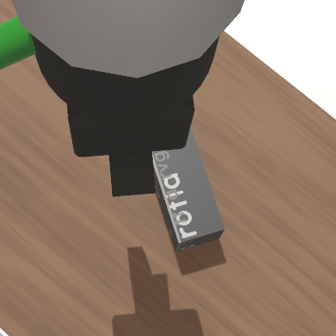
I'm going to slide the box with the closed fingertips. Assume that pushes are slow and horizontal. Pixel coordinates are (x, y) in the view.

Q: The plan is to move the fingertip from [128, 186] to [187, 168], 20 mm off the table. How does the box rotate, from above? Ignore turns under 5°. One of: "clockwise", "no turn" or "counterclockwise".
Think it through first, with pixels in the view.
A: In the view, it goes mostly right.
The center of mass is at [183, 191].
The push's line passes above the center of mass.
Pushing right, above the center of mass, turns it clockwise.
Answer: clockwise
